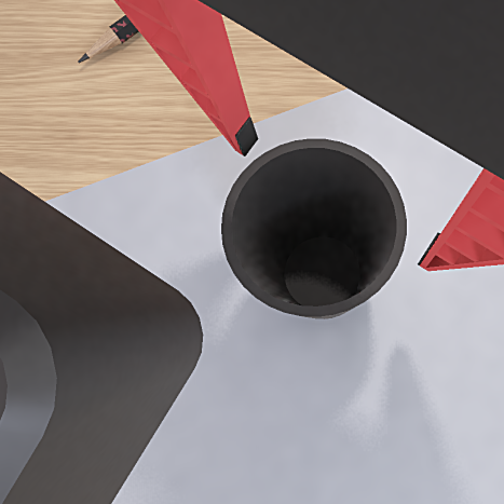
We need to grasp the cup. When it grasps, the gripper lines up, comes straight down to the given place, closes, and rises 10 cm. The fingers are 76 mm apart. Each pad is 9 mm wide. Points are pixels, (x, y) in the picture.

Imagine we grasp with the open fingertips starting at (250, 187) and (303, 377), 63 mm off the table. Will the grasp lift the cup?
No
